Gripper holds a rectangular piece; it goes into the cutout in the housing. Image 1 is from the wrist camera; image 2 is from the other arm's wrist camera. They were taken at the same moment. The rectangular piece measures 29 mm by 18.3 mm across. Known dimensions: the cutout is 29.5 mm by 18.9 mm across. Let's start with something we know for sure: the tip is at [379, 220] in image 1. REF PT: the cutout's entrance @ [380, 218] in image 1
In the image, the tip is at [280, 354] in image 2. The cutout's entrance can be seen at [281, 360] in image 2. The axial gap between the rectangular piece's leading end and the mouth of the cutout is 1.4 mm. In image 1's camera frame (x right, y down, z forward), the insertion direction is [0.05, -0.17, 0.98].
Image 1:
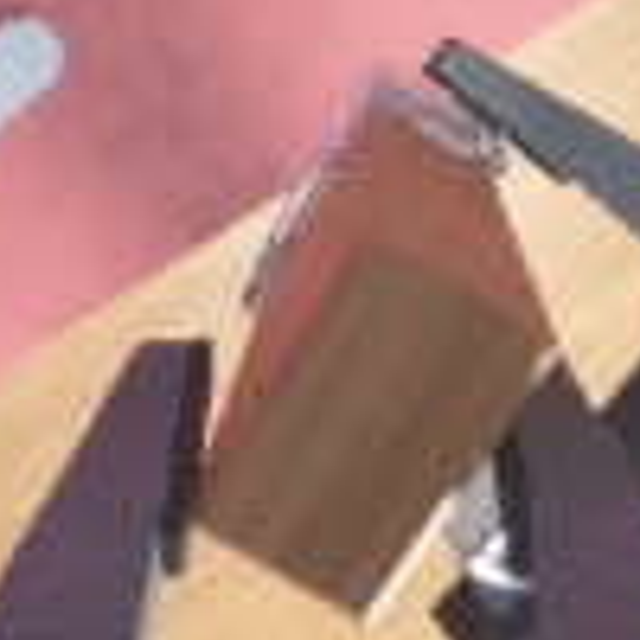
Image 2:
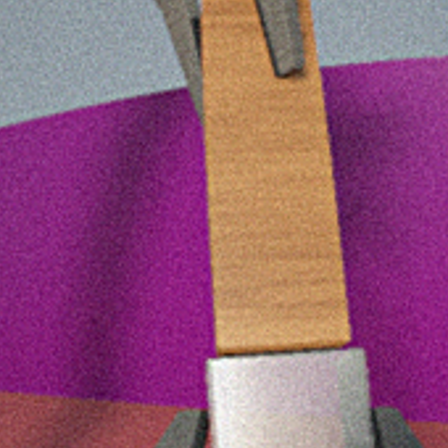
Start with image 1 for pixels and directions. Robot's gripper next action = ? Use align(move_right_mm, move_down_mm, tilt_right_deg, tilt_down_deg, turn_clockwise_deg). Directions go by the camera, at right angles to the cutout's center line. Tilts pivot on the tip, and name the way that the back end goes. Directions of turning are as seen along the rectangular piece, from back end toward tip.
align(0.1, 0.0, 0, 0, 0)
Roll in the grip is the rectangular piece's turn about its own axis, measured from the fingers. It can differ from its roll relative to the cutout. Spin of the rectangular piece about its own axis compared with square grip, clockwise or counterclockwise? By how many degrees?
clockwise, 32 degrees
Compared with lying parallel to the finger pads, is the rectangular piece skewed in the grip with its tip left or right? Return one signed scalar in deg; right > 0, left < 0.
2
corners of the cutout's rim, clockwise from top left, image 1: [377, 96], [491, 165], [382, 337], [270, 270]
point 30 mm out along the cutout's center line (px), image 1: [377, 263]
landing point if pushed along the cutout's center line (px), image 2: [281, 360]
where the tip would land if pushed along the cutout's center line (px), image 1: [379, 218]
